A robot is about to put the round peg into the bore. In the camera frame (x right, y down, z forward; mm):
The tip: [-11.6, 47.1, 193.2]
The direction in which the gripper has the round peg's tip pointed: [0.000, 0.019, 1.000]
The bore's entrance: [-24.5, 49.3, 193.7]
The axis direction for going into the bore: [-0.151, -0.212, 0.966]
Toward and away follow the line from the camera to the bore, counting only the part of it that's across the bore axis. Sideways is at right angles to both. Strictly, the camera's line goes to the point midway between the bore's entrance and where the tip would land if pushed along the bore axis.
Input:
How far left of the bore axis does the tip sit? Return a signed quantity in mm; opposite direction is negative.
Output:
-12.9
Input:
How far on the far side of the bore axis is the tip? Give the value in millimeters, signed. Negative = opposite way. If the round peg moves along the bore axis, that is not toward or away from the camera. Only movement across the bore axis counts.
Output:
-0.9
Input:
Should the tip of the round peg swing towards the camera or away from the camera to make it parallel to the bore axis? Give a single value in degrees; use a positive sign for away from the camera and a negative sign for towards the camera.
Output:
-14.4
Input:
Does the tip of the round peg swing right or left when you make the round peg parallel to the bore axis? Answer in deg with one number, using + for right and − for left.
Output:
-7.0
